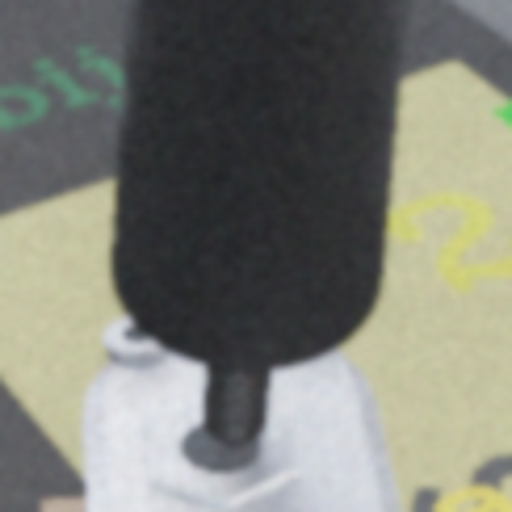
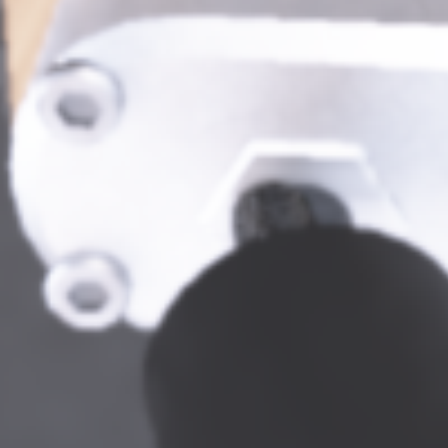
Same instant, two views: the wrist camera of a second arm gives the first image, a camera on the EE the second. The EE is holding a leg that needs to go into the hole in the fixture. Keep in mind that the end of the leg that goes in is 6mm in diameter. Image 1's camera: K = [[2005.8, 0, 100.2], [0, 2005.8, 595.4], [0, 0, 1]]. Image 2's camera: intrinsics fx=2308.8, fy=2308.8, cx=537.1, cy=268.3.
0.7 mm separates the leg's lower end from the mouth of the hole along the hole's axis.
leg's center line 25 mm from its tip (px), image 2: (327, 417)
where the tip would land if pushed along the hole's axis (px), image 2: (271, 209)
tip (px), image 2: (270, 214)
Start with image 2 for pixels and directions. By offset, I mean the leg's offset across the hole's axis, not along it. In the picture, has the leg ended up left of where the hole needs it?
Yes
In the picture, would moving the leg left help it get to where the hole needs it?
No
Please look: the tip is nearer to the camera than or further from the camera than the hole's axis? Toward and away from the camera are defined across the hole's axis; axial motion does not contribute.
nearer
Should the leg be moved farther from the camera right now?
Yes
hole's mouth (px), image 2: (303, 227)
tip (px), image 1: (234, 421)
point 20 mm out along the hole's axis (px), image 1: (220, 253)
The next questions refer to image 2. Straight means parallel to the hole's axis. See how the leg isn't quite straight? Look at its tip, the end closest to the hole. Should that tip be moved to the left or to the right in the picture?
Right
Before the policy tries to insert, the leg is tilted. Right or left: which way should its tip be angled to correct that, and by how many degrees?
Right, 12 degrees
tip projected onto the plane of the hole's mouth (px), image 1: (234, 427)
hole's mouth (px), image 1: (220, 446)
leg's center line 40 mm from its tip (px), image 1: (261, 68)
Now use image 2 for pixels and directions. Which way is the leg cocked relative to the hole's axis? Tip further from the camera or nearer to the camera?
further
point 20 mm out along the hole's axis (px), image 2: (284, 392)
